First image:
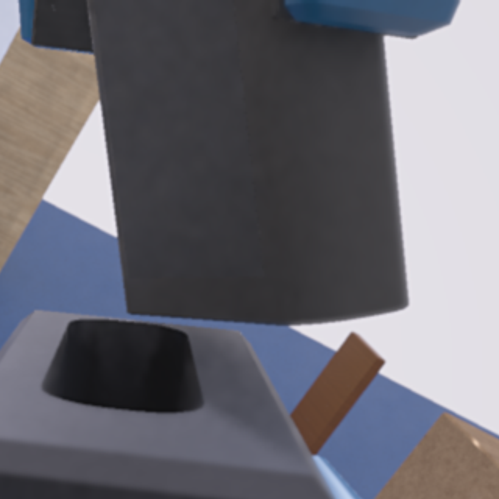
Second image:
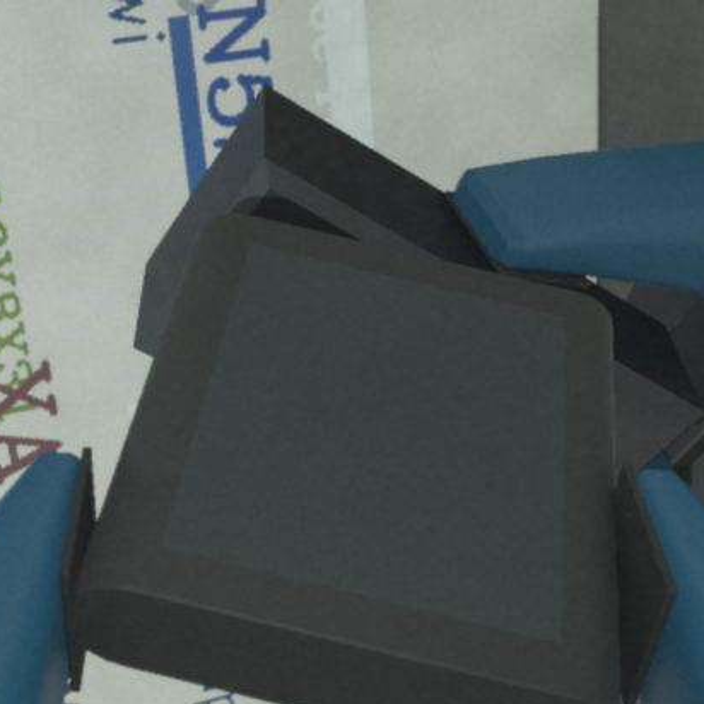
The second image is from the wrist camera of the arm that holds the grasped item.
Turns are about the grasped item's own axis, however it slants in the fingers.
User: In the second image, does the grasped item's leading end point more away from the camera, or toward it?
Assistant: Away

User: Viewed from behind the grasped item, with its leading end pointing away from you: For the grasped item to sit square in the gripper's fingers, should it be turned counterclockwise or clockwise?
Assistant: Counterclockwise
